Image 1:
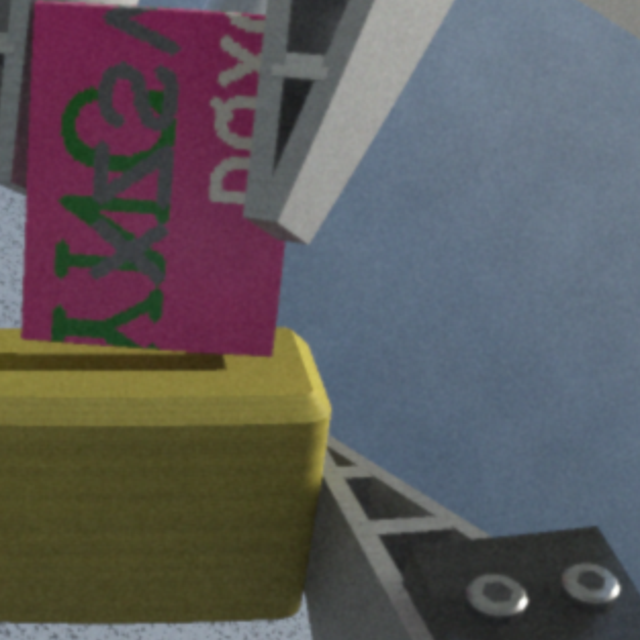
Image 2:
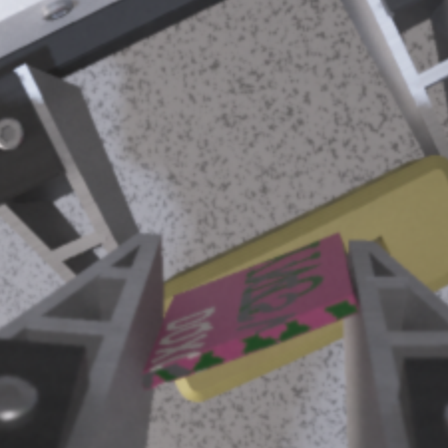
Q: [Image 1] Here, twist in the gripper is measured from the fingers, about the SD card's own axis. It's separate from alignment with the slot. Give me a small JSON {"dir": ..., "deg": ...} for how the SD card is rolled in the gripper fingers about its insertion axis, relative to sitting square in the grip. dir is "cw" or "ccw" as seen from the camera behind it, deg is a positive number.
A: {"dir": "ccw", "deg": 24.0}
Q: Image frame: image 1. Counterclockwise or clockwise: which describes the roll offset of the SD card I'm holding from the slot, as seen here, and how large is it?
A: Clockwise, 3.9°.
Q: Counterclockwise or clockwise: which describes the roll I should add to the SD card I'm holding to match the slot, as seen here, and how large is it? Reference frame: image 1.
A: Counterclockwise, 3.9°.
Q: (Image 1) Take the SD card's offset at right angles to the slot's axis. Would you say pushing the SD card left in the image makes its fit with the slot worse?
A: No
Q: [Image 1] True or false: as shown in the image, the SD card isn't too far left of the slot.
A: True
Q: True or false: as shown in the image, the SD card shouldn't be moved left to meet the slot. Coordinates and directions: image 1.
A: False
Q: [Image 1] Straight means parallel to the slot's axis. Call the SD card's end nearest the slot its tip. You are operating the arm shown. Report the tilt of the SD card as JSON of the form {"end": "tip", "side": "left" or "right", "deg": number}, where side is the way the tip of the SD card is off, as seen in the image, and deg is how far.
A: {"end": "tip", "side": "left", "deg": 3.0}
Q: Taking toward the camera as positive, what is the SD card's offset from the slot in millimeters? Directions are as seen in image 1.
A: 5.0 mm
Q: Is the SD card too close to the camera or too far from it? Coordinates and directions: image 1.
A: Too close
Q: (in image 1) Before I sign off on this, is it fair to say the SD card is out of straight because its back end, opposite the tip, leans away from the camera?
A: Yes
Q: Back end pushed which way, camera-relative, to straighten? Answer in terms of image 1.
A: Toward the camera.
